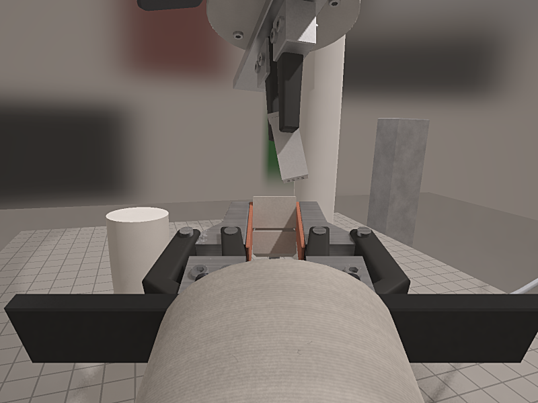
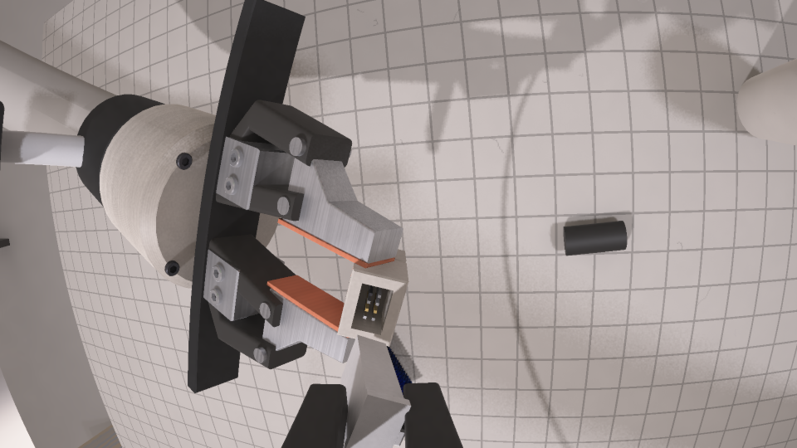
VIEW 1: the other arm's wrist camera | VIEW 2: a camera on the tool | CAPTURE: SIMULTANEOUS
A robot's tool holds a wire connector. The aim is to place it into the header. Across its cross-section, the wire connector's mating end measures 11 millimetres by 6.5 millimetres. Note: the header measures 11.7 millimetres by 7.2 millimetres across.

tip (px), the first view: (295, 179)
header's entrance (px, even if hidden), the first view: (274, 197)
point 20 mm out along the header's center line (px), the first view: (274, 149)
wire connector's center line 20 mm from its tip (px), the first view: (286, 134)
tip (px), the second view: (362, 360)
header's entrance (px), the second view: (371, 309)
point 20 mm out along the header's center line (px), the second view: (367, 357)
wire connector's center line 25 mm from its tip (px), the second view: (373, 419)
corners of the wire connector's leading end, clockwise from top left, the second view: (357, 334), (385, 343), (368, 385), (340, 377)
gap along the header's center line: 7.7 mm
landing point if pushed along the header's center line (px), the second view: (364, 343)
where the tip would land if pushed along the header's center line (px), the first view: (295, 197)
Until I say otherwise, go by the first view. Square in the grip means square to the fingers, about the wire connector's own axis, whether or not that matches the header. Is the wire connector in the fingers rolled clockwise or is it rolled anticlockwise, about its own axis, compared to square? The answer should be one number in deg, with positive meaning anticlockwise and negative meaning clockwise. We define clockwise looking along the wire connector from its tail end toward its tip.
-22
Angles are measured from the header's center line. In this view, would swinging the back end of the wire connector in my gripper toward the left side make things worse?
Yes
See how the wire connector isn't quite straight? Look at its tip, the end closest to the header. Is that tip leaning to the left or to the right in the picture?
Right
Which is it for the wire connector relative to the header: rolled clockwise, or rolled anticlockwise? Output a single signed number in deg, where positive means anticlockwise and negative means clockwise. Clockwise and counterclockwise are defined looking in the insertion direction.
-7
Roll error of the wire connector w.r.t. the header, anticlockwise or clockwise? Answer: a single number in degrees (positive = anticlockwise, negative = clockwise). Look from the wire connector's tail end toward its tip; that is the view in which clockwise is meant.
-7
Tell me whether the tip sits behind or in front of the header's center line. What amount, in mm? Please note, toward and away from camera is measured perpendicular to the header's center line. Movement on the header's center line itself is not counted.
behind, 0.8 mm
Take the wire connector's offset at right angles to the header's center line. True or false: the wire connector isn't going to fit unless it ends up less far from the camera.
True
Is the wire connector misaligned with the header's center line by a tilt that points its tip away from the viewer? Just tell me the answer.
no
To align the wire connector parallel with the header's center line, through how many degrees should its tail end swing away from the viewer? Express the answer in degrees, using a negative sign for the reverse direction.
-4
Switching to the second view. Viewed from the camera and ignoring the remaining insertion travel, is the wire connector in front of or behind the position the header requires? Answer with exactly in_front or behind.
behind
